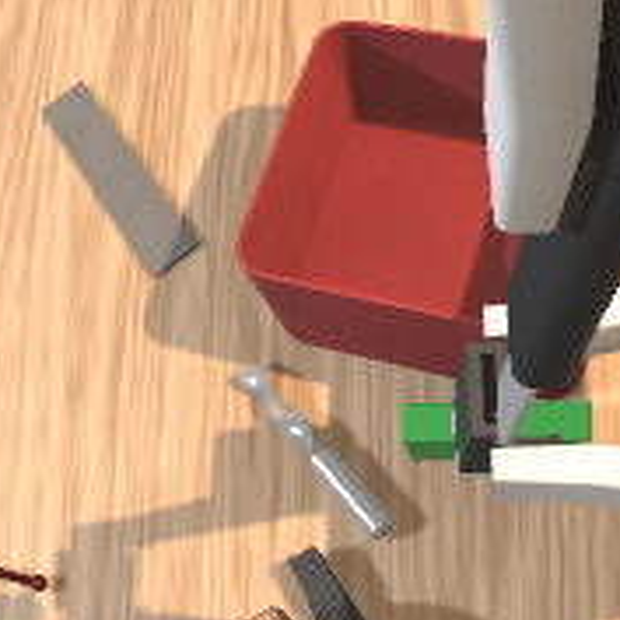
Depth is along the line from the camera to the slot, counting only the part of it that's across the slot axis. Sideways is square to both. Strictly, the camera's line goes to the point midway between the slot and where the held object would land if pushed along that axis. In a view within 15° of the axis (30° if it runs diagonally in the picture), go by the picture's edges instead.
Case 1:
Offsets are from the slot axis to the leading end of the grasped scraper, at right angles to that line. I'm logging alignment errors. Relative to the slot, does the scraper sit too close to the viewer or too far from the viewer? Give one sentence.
It sits too close to the viewer.
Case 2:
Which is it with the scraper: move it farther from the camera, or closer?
Move it farther from the camera, 12.1 mm.
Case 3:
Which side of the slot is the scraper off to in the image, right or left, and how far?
Right, 4.9 mm
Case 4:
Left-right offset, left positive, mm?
-4.9 mm
